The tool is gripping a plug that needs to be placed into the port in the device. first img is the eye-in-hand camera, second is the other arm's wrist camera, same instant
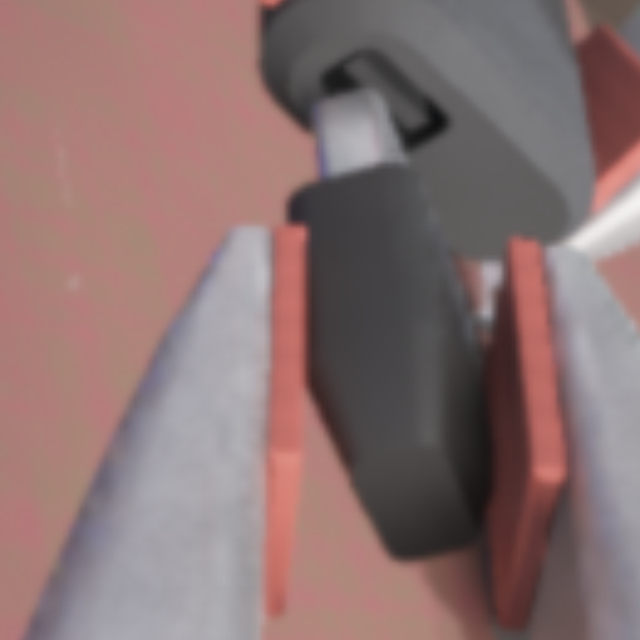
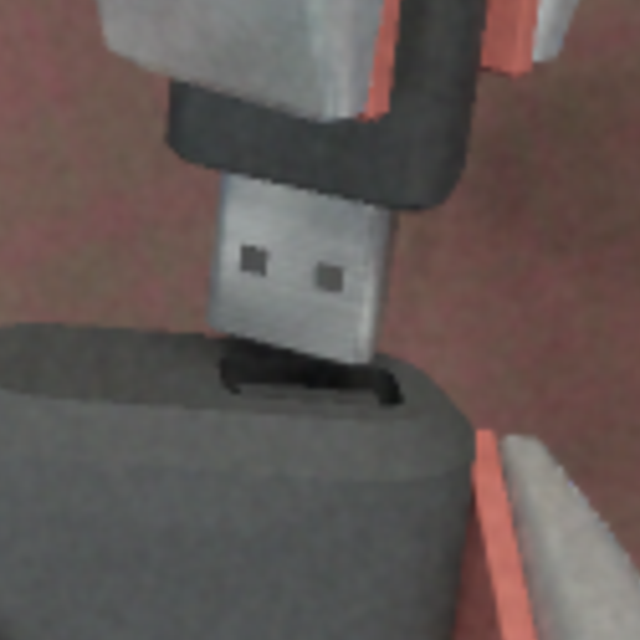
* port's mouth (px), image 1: (385, 101)
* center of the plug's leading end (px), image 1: (361, 143)
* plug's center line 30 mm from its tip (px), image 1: (412, 484)
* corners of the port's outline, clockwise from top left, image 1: (311, 77), (372, 41), (458, 125), (398, 158)
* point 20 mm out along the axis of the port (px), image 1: (394, 320)
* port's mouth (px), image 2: (309, 380)
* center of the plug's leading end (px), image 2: (293, 330)
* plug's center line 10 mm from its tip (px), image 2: (312, 175)
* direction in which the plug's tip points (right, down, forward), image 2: [-0.06, 0.95, 0.30]
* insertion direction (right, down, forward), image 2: [-0.07, 0.98, 0.20]
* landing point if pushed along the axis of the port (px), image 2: (290, 359)
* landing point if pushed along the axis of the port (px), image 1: (360, 125)

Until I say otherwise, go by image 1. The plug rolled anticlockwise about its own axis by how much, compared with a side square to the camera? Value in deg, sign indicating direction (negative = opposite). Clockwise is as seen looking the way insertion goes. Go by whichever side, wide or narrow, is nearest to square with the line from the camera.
10

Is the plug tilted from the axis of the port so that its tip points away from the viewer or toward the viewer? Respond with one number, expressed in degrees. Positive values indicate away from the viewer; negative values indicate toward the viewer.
3

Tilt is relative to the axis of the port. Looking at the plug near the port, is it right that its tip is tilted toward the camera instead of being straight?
No

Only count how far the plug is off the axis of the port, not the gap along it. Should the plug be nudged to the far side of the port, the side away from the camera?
No

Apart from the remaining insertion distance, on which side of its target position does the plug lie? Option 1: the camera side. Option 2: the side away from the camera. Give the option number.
2

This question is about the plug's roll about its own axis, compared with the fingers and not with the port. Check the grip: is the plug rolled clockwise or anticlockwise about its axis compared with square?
anticlockwise

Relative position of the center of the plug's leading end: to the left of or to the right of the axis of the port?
left

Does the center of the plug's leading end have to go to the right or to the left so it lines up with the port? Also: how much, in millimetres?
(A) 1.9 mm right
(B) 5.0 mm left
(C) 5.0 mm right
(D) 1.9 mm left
A

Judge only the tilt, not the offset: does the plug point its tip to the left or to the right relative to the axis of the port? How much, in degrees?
left, 5°

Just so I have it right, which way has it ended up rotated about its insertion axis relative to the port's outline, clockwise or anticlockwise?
Clockwise

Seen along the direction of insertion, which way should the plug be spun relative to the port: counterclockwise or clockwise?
It should be spun counterclockwise.
